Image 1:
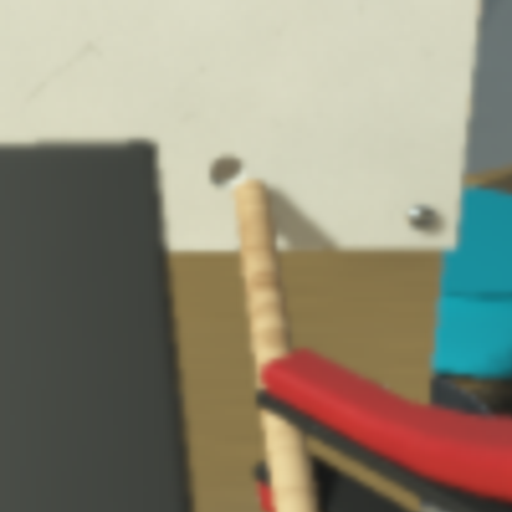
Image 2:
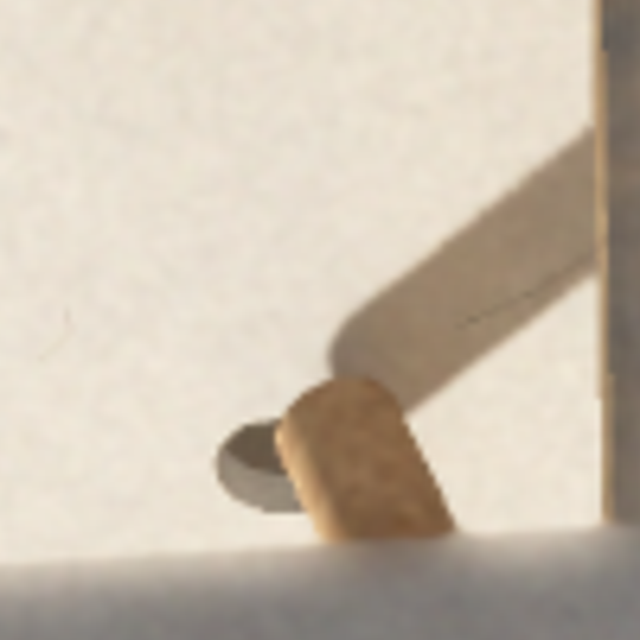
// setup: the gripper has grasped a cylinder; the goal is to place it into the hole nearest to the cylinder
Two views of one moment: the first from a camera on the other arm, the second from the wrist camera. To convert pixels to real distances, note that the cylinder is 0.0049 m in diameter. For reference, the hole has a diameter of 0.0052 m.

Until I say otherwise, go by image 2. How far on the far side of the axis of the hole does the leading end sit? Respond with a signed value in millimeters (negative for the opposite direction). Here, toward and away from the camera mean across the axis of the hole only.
-3.4
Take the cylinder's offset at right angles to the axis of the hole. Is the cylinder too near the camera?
Yes
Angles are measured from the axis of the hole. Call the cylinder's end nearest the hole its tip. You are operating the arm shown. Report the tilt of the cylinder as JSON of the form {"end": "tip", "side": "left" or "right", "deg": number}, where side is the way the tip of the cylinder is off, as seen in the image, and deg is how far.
{"end": "tip", "side": "left", "deg": 18}
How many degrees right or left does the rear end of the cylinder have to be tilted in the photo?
18° left.
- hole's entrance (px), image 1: (227, 172)
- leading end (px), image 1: (250, 189)
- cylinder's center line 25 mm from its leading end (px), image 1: (270, 327)
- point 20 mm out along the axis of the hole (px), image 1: (242, 243)
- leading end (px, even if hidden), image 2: (334, 419)
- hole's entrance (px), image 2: (281, 467)
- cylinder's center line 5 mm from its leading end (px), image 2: (376, 507)
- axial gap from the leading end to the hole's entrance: 0.8 mm
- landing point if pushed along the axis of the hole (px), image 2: (334, 405)
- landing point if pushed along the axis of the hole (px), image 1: (250, 186)
